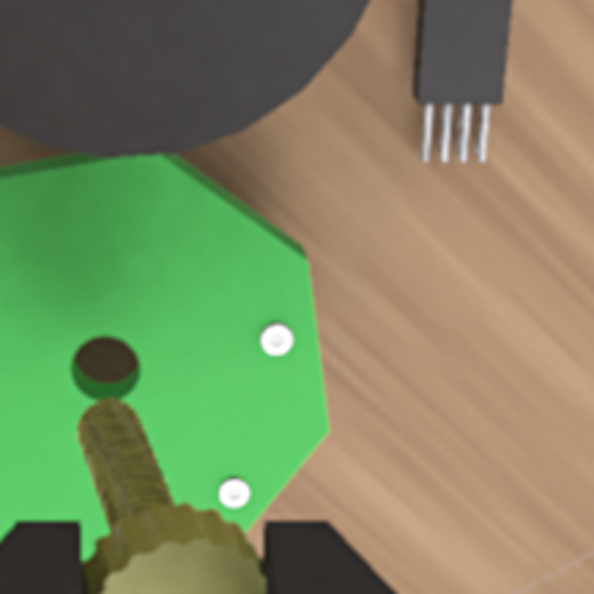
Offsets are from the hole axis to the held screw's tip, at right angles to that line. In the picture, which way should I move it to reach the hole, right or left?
left
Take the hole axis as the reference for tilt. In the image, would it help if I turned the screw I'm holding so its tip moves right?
Yes
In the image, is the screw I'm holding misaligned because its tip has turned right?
No
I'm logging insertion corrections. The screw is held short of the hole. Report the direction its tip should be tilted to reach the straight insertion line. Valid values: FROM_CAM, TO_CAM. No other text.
FROM_CAM
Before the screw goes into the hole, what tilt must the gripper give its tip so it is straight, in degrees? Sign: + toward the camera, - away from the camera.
-5°
